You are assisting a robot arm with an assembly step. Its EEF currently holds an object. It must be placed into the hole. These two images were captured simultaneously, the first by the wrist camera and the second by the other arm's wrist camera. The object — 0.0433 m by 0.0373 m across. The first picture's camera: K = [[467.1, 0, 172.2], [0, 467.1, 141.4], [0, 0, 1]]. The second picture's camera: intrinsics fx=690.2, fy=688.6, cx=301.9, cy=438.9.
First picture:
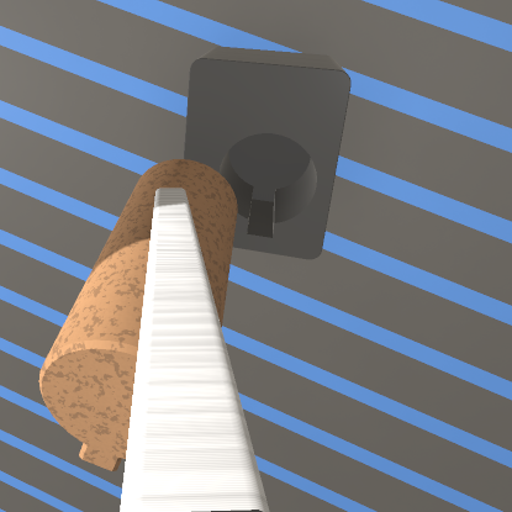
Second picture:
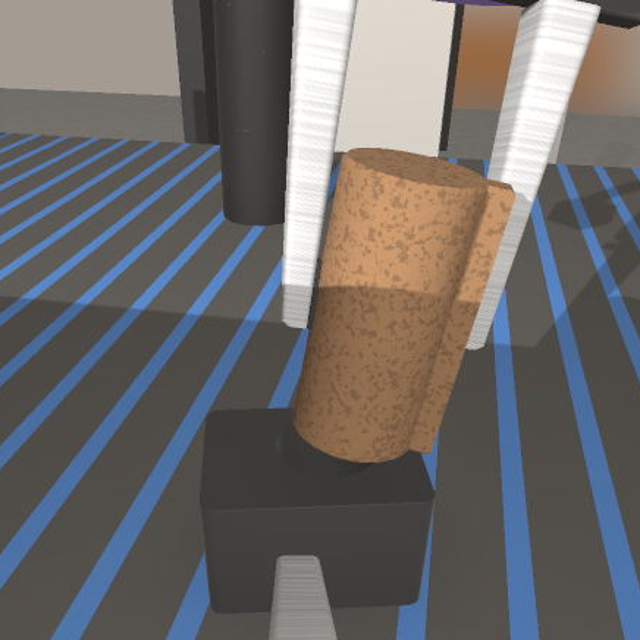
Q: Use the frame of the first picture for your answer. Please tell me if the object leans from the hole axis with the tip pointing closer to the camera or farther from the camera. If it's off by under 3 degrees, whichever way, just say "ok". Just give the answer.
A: closer

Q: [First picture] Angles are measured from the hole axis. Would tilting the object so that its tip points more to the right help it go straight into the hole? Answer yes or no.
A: yes

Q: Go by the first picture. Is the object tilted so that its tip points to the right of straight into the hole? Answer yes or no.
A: no

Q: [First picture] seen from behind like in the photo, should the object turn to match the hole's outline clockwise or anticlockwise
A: anticlockwise

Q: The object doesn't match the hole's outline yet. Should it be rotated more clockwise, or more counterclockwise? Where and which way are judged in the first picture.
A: It should be rotated more counterclockwise.

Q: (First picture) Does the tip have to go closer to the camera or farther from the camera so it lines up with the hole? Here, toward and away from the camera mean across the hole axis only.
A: closer

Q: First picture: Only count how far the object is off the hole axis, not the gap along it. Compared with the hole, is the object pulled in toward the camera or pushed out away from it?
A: Pushed out
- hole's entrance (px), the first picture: (266, 179)
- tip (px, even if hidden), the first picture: (185, 203)
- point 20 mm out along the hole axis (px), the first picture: (265, 199)
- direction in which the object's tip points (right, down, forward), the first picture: [0.20, -0.43, 0.88]
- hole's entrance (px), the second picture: (329, 444)
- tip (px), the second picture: (351, 429)
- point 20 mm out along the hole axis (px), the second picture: (330, 397)
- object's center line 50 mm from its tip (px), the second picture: (389, 275)
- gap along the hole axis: 25.7 mm
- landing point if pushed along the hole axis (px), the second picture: (347, 492)
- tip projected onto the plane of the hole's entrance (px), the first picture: (197, 178)

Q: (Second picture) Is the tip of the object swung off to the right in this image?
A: No.

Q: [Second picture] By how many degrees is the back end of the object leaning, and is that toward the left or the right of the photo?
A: 9°, toward the right.

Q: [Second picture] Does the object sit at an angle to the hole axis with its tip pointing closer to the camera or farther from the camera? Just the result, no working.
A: closer

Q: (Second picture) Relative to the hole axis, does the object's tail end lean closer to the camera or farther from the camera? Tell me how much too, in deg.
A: farther, 3 degrees
